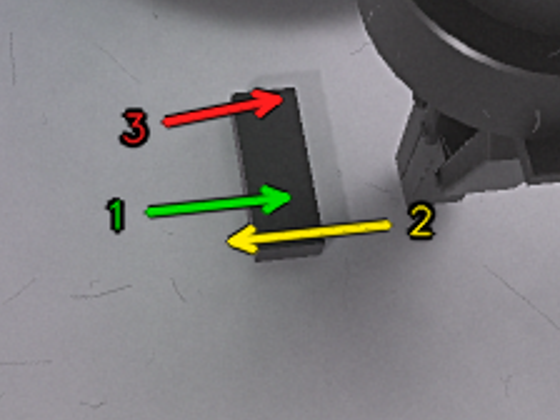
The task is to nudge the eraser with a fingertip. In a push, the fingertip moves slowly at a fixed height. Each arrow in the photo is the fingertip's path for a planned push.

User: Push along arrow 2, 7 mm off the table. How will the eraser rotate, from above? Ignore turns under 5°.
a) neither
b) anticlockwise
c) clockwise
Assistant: c
